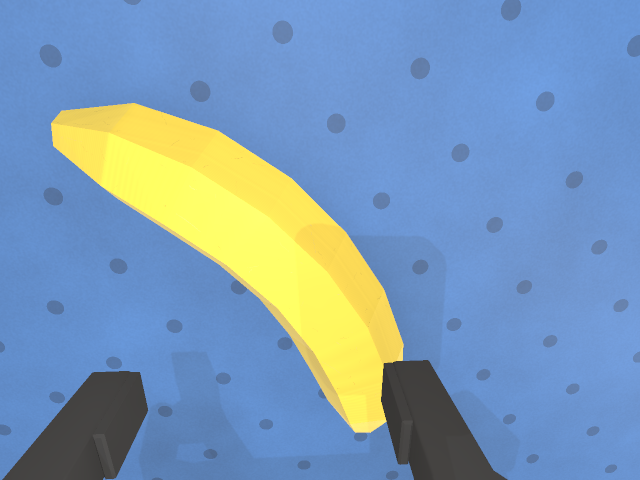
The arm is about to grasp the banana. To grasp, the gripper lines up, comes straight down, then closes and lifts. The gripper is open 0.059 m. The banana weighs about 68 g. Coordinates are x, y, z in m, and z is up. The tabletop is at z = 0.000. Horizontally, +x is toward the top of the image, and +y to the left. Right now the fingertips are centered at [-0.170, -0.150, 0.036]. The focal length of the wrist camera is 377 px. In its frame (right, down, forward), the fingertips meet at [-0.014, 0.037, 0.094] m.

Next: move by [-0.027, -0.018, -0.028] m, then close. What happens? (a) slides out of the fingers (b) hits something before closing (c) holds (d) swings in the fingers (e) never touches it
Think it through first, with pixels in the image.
Open fingertips: [243, 391] and [413, 384]
Their height above the table: 0.008 m
Way in: clear.
The fingers overlap it by 0.016 m from their tips.
Width at the pads: 0.027 m
Once gripped, the pads press on it about 10° from head-on.
Weight: about 68 g
Center of mass: [285, 277], 0.052 m horizontally from the middle of where it's gripped
The pads can hold that.
Answer: c

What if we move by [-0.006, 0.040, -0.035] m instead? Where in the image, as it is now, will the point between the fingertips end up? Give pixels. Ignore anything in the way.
[156, 330]

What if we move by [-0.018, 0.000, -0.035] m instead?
[276, 354]

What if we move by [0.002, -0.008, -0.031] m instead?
[297, 313]

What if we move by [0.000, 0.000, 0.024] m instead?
[254, 475]

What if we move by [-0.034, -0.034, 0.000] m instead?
[389, 476]
